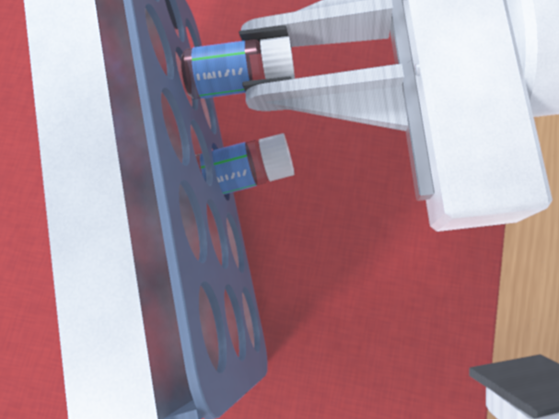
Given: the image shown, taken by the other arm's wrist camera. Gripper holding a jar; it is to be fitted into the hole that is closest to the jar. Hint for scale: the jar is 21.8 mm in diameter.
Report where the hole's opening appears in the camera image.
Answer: (187, 78)
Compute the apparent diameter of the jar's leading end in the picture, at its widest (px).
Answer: 42
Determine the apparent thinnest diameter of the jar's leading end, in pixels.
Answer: 8
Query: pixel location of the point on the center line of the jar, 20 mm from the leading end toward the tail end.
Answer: (233, 68)
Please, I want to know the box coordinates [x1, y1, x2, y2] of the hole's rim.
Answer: [175, 46, 198, 110]
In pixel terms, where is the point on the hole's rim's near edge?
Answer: (181, 80)
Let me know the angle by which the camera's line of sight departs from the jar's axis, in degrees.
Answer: 79
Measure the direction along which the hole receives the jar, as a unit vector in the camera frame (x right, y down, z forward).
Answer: [-0.97, 0.25, -0.04]
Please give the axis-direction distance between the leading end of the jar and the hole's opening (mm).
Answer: 1.1
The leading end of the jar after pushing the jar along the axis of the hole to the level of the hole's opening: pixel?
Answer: (183, 75)
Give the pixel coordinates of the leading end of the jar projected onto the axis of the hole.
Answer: (189, 78)
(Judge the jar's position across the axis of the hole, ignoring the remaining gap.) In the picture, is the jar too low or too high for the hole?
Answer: It's too high in the picture.
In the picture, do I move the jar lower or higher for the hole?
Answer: Move it lower in the picture.
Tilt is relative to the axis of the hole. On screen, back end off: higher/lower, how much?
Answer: Lower, 7°
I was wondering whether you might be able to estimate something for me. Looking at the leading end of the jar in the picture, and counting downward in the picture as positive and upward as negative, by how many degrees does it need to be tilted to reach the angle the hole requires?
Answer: +7°
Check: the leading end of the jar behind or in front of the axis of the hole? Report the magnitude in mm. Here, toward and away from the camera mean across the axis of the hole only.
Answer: Unclear from this view: probably between 13.0 mm in front and 3.0 mm in front. A closer look or another angle would help.
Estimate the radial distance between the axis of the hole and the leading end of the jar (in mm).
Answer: 5.8
